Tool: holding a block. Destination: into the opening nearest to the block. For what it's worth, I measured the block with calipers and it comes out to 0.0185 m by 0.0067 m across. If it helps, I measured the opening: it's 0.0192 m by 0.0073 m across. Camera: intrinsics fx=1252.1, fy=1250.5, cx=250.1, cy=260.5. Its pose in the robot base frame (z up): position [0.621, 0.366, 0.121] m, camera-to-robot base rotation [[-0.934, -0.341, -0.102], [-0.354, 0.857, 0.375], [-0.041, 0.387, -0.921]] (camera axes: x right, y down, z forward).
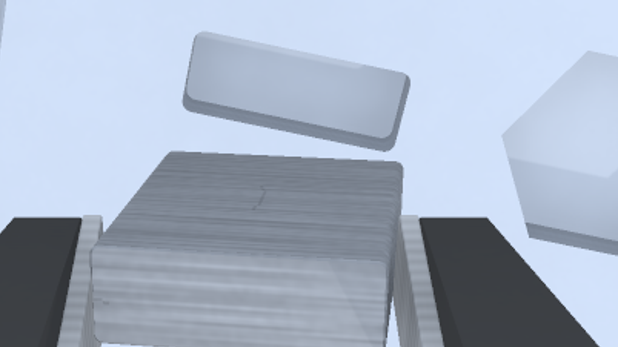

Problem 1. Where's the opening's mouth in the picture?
x=295, y=92
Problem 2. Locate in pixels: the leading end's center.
x=282, y=196
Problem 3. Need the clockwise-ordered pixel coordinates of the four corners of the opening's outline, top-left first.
x=195, y=29, x=413, y=74, x=392, y=153, x=180, y=109
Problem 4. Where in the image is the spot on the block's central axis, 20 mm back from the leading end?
x=241, y=291
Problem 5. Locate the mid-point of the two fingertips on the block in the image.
x=250, y=255
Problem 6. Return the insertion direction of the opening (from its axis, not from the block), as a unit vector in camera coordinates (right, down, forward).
[0.04, -0.39, 0.92]
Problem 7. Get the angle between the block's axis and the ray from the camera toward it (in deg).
19°
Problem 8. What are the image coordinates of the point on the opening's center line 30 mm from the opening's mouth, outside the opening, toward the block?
x=292, y=212
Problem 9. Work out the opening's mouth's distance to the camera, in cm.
11.0 cm
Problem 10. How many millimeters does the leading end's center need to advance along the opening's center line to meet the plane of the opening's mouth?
14.5 mm
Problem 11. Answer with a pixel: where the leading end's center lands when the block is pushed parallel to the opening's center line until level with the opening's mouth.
x=285, y=141
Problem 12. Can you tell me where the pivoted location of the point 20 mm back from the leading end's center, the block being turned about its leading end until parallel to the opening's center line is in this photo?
x=277, y=303
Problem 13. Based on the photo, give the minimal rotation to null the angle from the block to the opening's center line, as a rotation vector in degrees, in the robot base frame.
[0, -7, 0]
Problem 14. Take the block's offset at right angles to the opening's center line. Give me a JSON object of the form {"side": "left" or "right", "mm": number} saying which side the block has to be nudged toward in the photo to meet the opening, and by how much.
{"side": "right", "mm": 0.7}
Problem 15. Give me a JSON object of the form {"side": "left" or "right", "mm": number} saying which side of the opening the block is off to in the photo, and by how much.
{"side": "left", "mm": 0.7}
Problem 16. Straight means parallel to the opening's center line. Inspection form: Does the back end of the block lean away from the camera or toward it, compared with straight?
The back end leans 2° toward the camera.
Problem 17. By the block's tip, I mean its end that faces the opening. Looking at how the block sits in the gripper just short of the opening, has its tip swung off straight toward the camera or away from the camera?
Its tip has swung 2° away from the camera.
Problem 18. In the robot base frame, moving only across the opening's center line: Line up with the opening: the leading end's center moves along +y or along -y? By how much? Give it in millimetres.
-y, 4.5 mm
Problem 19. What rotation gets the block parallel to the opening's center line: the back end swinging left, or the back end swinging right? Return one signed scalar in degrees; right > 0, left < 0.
7
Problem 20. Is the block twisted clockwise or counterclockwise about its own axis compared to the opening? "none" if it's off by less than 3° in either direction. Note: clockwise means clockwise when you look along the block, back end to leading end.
counterclockwise
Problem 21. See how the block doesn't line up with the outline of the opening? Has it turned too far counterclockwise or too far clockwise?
counterclockwise
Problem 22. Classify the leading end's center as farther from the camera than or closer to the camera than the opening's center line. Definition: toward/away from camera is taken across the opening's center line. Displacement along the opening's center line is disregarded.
farther
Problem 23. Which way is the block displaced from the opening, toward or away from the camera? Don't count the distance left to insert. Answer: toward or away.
away
